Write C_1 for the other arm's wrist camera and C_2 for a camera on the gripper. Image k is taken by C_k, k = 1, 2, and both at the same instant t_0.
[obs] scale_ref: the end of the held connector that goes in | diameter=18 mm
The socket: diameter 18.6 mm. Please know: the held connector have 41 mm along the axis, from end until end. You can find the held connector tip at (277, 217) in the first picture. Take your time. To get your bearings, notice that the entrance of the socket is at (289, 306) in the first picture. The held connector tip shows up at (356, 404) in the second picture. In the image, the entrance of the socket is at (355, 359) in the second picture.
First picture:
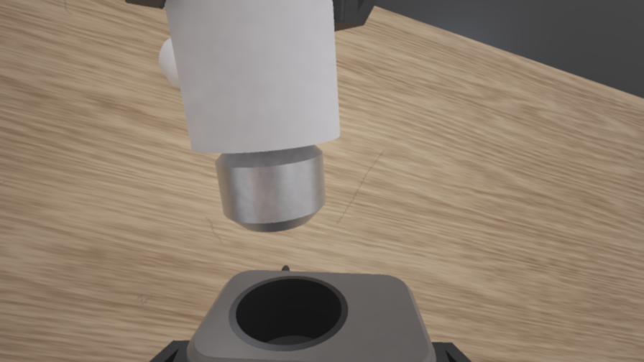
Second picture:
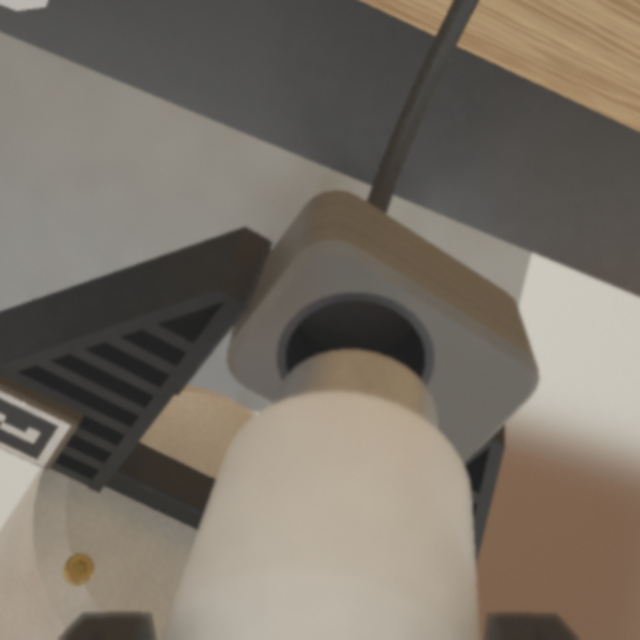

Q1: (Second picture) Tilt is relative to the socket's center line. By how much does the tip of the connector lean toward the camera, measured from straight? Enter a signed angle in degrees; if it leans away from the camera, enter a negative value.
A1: -1.8°

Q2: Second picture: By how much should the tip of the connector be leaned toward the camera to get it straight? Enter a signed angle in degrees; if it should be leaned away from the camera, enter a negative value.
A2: 1.8°

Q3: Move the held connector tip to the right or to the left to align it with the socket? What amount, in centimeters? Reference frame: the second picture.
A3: left, 0.03 cm

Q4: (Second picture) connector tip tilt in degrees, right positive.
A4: 4.5

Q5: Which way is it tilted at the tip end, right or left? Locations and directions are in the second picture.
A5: right

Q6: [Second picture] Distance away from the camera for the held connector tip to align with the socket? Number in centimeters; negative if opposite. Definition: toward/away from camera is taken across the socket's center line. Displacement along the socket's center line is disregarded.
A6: 0.51

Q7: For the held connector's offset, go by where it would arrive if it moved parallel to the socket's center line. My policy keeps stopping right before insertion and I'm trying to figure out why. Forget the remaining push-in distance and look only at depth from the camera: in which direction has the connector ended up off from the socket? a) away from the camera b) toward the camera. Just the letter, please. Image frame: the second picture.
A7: b
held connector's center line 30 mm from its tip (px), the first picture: (255, 35)
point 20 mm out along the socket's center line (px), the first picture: (287, 200)
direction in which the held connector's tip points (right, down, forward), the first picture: [0.07, 0.96, 0.28]
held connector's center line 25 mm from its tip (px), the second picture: (330, 591)
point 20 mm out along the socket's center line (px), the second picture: (353, 469)
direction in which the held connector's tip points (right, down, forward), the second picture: [0.10, -0.40, 0.91]
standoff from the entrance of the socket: 1.52 cm
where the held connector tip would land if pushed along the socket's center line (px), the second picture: (358, 327)
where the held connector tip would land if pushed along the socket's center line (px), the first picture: (279, 292)

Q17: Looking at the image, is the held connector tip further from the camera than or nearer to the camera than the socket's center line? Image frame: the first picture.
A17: further

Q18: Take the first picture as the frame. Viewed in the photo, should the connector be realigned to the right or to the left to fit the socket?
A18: Right

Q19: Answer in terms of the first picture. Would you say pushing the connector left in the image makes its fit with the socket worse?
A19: Yes
